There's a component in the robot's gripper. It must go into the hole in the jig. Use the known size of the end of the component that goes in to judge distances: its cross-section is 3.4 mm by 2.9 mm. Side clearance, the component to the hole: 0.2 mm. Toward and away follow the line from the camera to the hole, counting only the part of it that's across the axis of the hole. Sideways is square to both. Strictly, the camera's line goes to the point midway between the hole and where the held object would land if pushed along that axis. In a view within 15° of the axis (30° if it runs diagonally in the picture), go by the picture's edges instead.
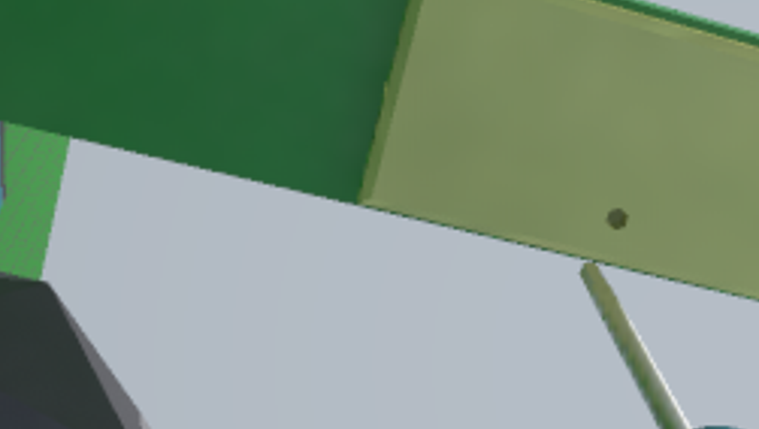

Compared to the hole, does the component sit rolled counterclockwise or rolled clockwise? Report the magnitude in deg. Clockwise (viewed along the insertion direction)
Can't tell exactly from this view: somewhere between 38 degrees clockwise and 3 degrees clockwise. A closer look or another angle would help.
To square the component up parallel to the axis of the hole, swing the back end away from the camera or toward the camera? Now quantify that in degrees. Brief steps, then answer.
If it were straight, the component would be seen about 20° from end-on
It's seen about 20° from end-on
Its back end leans 20 - 20 = 0°
So: 0 degrees
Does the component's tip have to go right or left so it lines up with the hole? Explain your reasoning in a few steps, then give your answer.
Leading end at (589, 271), hole at (617, 219)
Gap along the axis ≈ 20.2 mm
Pushed straight in, it lands at (570, 234)
Its miss has a component of 48.4 px left
Scale that way ≈ 6.21 px/mm
Offset = 48.4 / 6.21 = 7.8 mm
So: Right
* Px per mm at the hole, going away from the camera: 5.9
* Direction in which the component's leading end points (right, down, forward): [-0.24, -0.35, 0.91]
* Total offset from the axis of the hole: 8.0 mm
